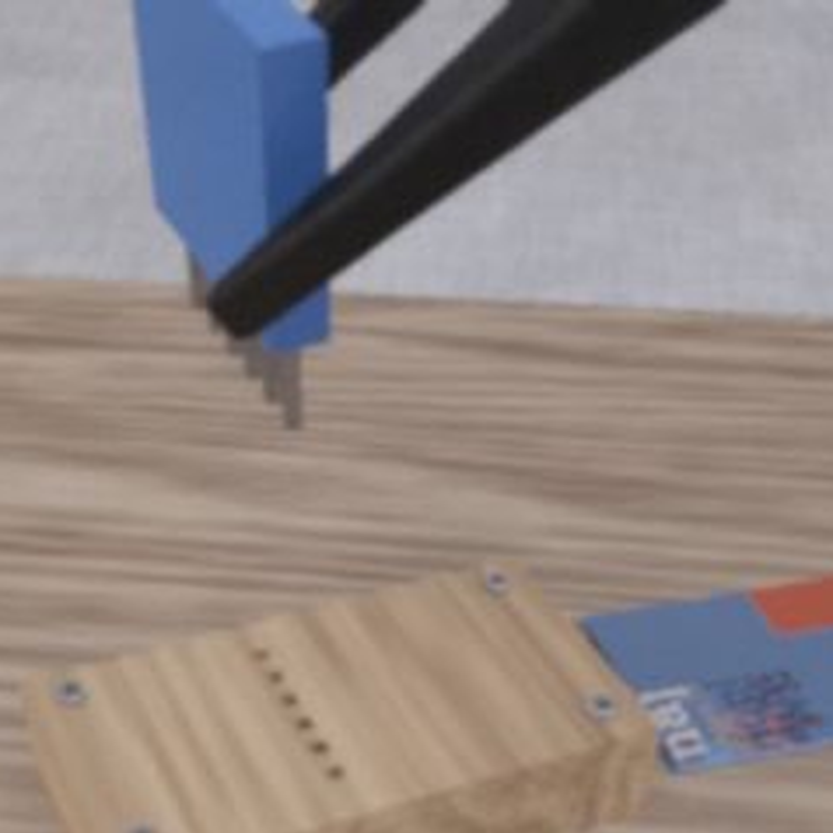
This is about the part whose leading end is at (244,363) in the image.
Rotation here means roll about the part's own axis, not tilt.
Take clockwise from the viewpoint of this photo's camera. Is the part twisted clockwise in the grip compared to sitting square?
no
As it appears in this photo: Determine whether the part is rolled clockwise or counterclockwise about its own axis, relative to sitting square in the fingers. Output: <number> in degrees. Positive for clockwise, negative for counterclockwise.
-19
